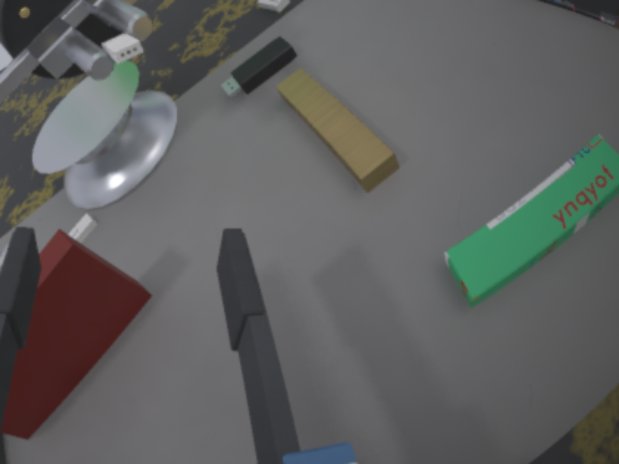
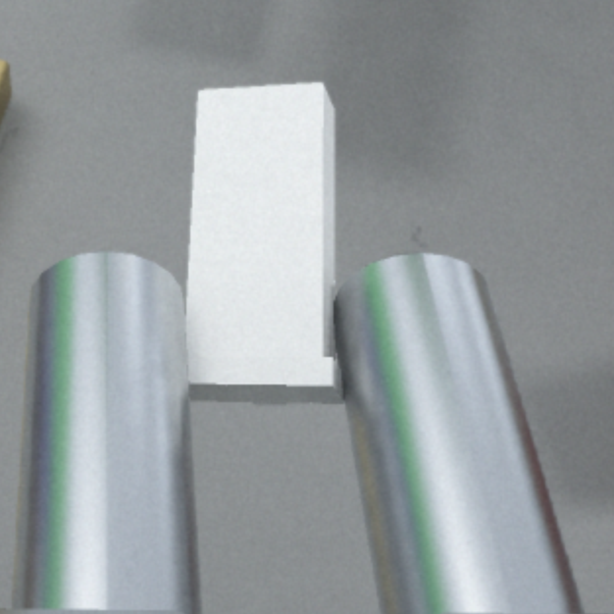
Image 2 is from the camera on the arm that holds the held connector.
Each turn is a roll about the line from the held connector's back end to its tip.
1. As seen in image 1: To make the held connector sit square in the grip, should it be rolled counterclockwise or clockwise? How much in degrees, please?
19° counterclockwise
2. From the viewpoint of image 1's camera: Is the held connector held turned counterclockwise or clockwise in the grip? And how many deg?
19° clockwise
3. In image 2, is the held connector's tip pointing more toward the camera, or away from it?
away
